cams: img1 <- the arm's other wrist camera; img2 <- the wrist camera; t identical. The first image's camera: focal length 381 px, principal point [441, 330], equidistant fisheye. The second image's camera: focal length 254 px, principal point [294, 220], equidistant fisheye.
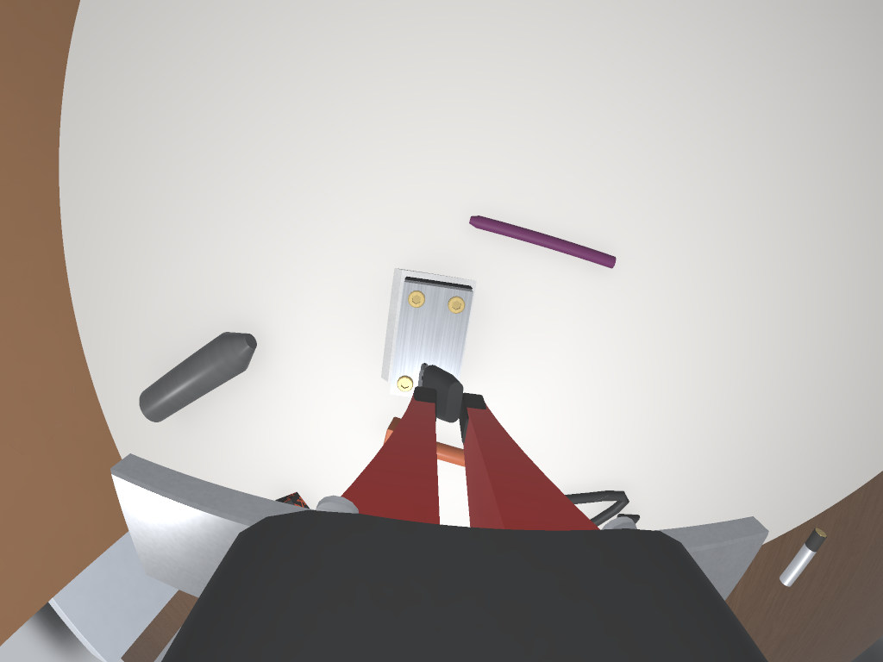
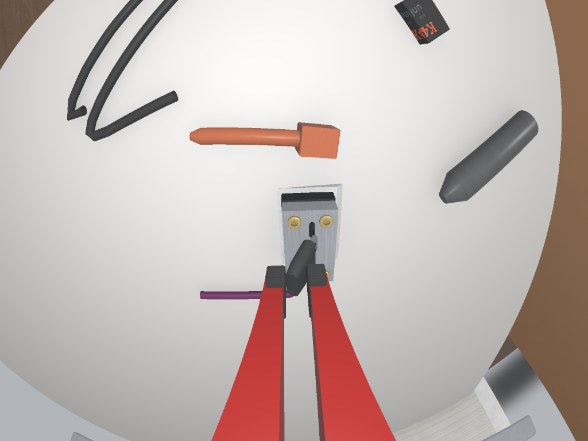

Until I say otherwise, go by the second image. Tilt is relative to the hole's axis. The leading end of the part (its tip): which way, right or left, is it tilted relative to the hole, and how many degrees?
Right, 25°

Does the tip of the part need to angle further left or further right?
Further left

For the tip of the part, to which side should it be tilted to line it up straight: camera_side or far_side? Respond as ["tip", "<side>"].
["tip", "far_side"]

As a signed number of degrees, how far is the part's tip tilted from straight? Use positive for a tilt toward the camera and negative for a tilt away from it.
+4°
